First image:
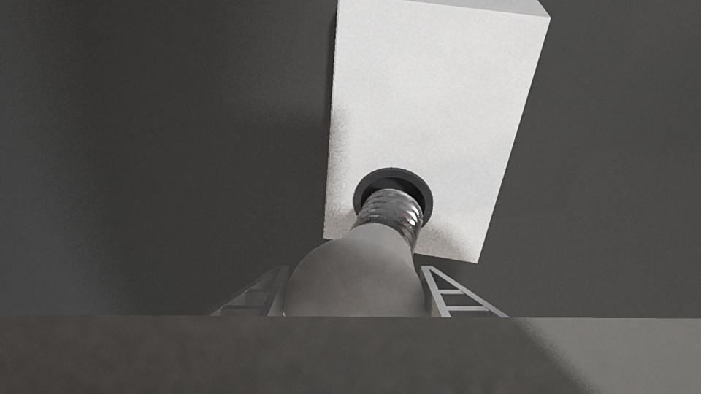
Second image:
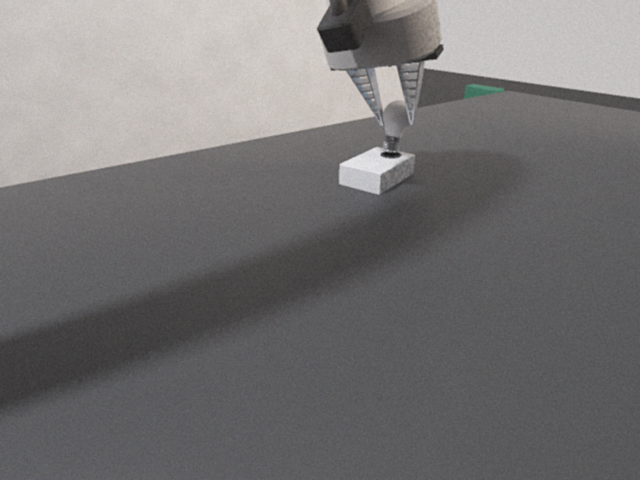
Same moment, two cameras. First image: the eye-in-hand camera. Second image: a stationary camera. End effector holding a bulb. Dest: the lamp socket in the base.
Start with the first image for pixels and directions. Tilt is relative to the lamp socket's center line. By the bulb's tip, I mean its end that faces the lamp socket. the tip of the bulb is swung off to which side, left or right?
right
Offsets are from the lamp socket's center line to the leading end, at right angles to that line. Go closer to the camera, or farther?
Farther.
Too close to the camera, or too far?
Too close.
